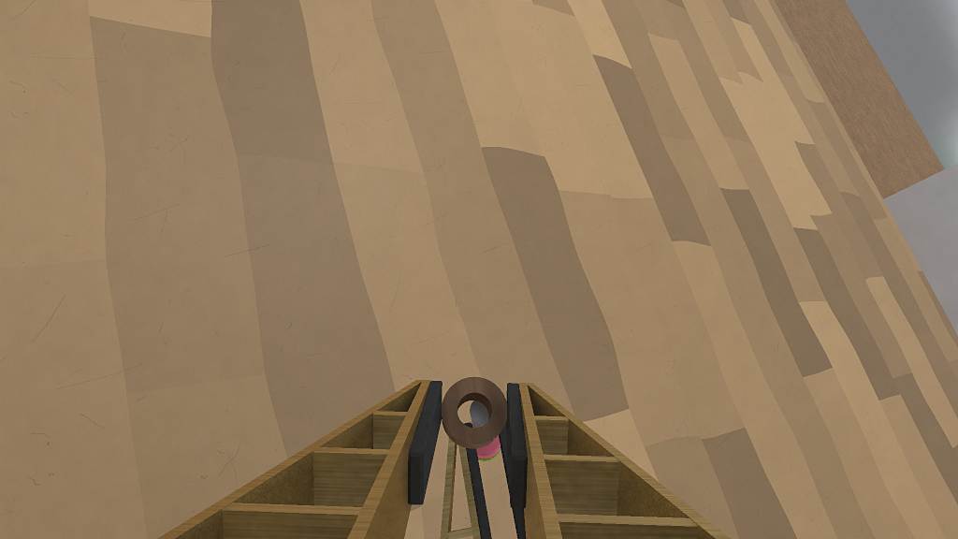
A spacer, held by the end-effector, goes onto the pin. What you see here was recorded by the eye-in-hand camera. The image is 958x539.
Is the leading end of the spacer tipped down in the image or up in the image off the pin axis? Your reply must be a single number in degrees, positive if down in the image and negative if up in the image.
1
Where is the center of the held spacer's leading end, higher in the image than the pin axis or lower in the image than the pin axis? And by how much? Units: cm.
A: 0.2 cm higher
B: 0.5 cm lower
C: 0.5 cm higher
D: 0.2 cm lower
D
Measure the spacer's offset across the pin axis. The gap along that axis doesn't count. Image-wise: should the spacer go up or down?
Up
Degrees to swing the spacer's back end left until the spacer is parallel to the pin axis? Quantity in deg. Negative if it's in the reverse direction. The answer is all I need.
3
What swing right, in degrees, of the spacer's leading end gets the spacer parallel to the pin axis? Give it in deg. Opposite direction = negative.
3
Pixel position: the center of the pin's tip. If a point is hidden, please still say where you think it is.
(483, 410)
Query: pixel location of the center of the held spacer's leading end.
(472, 416)
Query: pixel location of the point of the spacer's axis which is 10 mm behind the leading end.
(474, 410)
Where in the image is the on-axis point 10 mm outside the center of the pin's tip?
(483, 404)
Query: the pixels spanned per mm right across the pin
4.5
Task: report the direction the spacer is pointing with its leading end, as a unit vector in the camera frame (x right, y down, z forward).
[-0.05, 0.35, 0.93]
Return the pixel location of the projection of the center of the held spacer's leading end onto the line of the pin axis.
(483, 408)
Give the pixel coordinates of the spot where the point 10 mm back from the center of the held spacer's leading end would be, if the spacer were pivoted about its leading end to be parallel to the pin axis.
(471, 410)
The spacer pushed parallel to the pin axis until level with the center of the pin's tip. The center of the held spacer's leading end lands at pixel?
(472, 418)
